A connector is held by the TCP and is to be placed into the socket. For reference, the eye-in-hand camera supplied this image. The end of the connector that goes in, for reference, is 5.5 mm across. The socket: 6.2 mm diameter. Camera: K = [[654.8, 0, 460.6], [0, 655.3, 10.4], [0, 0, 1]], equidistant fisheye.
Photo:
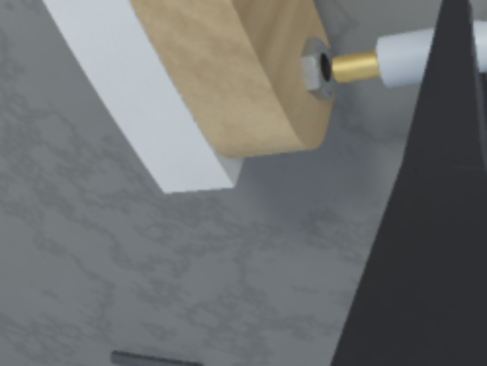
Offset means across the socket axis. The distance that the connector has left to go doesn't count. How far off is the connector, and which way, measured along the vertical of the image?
0.9 mm toward the bottom

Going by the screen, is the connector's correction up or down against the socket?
The correction is up on the screen.
